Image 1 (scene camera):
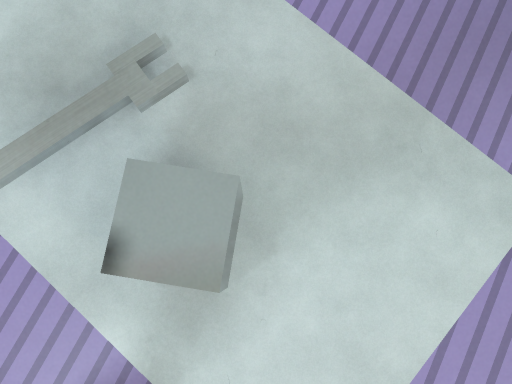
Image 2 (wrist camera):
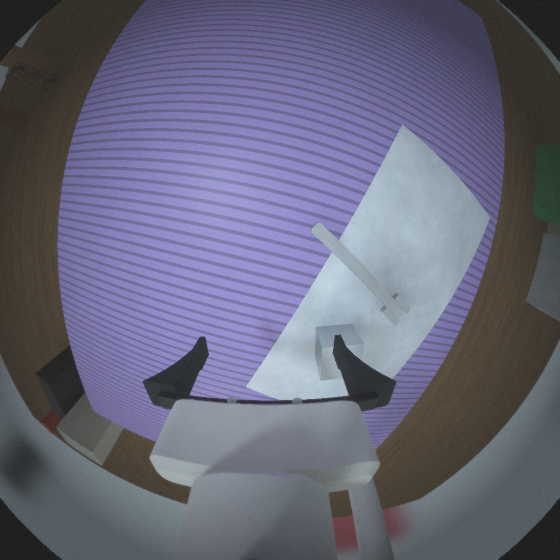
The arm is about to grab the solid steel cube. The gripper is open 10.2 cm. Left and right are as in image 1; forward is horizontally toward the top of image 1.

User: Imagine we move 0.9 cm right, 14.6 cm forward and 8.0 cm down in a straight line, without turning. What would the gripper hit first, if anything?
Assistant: Nothing
